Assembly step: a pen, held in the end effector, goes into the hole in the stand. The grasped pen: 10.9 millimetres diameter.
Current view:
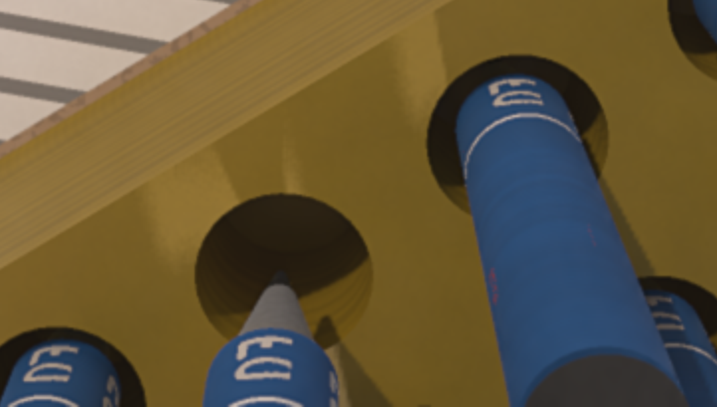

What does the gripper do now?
It's lined up and straight, so slide it straight in.
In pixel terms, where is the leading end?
(281, 275)
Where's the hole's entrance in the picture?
(283, 277)
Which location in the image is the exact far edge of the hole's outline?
(277, 359)
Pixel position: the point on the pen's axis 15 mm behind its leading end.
(275, 350)
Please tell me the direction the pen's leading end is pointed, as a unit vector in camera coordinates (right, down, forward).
[0.01, -0.22, 0.98]
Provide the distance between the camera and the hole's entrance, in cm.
16.2 cm
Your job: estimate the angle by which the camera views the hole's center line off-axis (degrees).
25°
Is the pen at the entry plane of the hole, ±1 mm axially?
Yes
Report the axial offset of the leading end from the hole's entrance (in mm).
0 mm
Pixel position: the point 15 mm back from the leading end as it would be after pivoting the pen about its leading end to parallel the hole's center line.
(275, 350)
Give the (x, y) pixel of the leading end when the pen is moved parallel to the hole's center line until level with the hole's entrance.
(281, 275)
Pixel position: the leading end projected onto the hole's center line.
(283, 277)
